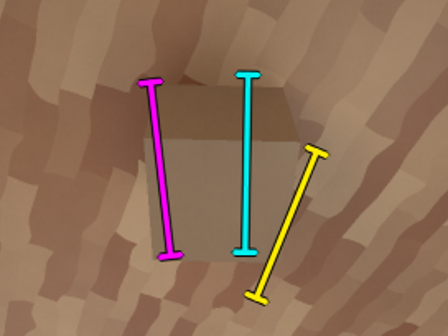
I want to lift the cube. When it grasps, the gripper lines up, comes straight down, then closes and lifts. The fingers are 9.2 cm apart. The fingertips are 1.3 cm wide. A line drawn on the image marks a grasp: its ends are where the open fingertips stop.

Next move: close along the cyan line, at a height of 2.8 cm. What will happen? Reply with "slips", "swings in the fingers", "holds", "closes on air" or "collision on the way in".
holds
